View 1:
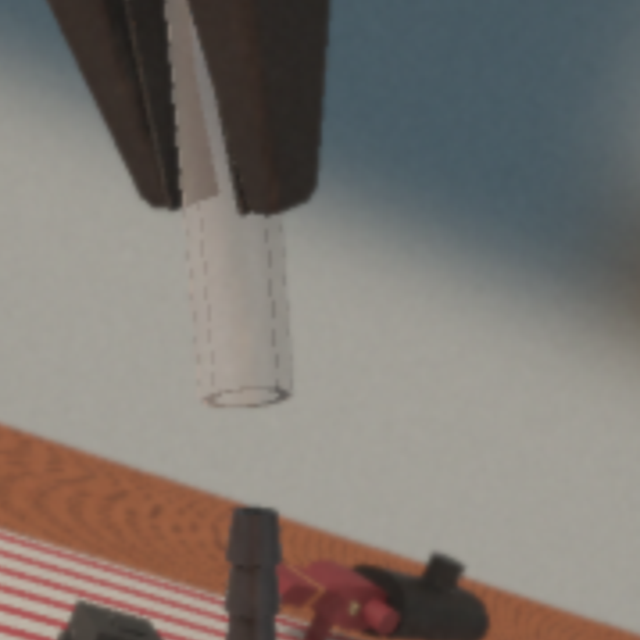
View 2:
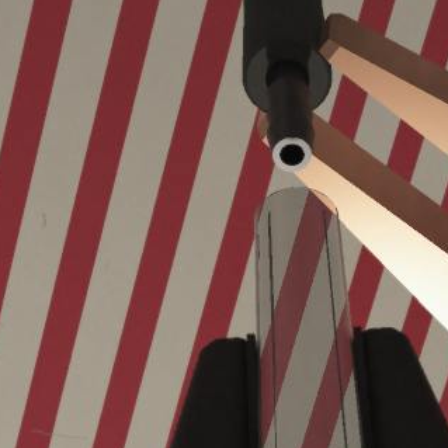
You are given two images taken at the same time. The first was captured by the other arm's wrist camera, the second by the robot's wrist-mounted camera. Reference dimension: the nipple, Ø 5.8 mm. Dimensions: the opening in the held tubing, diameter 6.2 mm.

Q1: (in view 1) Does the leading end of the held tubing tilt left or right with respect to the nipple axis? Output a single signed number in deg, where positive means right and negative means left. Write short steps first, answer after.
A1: Leading end at [246, 397]
20 mm back along its center line: [230, 188]
If it were straight, that would be at [253, 186]
The difference has a component of 21.9 px left
At about 10.69 px/mm, that's 21.9 / 10.69 = 2.0 mm
Its rear end leans asin(2.0 / 20) = 6° that way, so its leading end points right
So: 6
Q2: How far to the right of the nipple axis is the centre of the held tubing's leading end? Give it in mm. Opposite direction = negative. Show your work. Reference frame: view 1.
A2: Leading end at [246, 397], nipple at [255, 511]
Gap along the axis ≈ 11.3 mm
Pushed straight on, it lands at [243, 513]
Its miss has a component of 11.7 px left
Scale that way ≈ 10.21 px/mm
Offset = 11.7 / 10.21 = 1.1 mm
So: -1.1
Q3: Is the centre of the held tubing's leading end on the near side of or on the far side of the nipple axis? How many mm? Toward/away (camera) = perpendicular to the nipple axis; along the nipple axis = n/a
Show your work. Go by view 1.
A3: View 1: leading end at [246, 397], nipple at [255, 511]
View 2: leading end at [296, 218], nipple at [292, 154]
Let g be the gap along the axis, d the offset away from view 1's camera, and s the offset to the right in view 1
s ≈ -1.1 mm
In view 1 it looks 10.9 mm out along the axis: 0.98 g + 0.2 d = 10.9
In view 2 it looks 0.1 mm across the axis (right is positive): -0.74 d + 0.67 s = 0.1
Solving: g = 11.4 mm, d = -1.1 mm
So: near side, 1.1 mm
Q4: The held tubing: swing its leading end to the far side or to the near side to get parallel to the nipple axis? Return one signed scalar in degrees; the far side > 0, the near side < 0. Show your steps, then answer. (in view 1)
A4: If it were straight, the held tubing would be seen about 83° from end-on
It's seen about 77° from end-on
Its rear end leans 83 - 77 = 6° to the near side, so its leading end points to the far side
So: -6
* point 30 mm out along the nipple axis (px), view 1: [264, 201]
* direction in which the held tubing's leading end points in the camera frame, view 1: [0.08, 0.96, 0.28]
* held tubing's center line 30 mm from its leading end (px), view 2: [311, 440]
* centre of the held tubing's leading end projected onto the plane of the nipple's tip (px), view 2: [293, 167]
